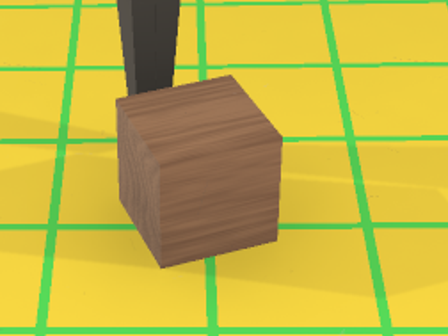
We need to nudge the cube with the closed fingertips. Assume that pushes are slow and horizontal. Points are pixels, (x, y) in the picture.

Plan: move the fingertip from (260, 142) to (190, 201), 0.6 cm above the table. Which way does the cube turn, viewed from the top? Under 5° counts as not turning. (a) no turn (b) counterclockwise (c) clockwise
b
